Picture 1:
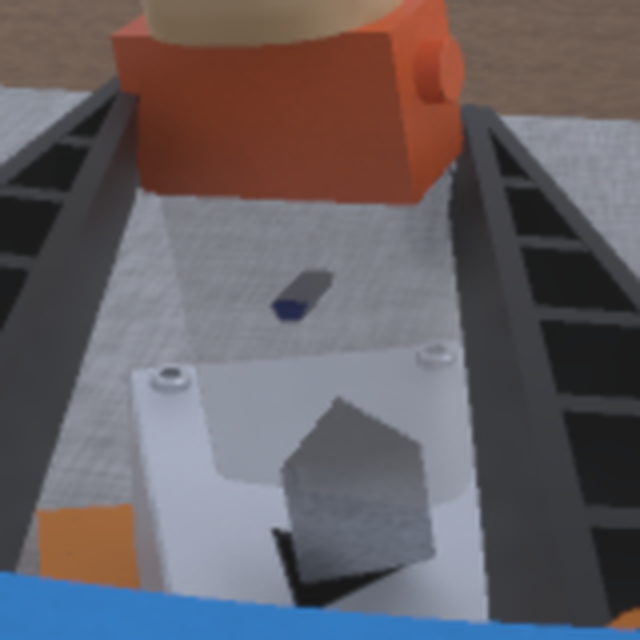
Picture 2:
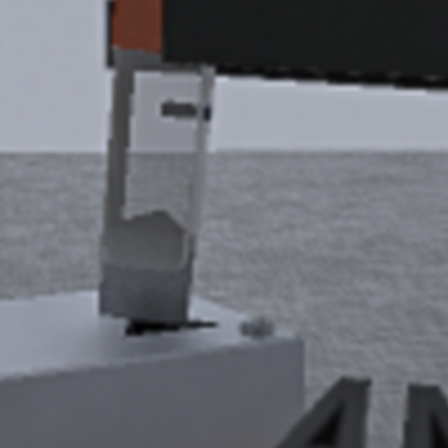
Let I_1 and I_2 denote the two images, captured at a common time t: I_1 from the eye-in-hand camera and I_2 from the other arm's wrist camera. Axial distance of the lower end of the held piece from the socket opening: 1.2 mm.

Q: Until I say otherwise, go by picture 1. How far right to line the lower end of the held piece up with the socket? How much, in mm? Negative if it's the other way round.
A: -3.5
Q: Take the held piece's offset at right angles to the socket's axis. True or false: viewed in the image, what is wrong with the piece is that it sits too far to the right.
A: True
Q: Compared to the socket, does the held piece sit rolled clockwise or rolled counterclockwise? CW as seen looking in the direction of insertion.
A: Clockwise
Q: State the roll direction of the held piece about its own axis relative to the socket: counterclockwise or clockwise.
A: Clockwise
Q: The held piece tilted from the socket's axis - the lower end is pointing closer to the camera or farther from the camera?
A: Farther
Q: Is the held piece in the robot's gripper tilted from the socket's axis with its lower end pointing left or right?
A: Right
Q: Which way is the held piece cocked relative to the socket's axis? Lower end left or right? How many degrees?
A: 9 degrees right
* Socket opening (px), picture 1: [332, 566]
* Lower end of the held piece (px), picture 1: [364, 550]
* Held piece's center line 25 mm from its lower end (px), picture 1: [332, 354]
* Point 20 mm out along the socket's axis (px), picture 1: [334, 407]
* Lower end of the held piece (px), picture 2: [146, 312]
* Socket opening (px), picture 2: [160, 324]
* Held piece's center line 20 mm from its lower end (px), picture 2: [156, 193]
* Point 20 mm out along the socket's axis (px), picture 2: [160, 200]
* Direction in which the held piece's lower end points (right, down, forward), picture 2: [-0.10, 0.94, 0.31]
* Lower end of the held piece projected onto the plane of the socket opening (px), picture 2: [146, 320]
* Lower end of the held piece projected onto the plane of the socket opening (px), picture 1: [364, 560]
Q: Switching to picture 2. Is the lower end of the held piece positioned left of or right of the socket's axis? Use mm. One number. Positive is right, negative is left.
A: -2.2
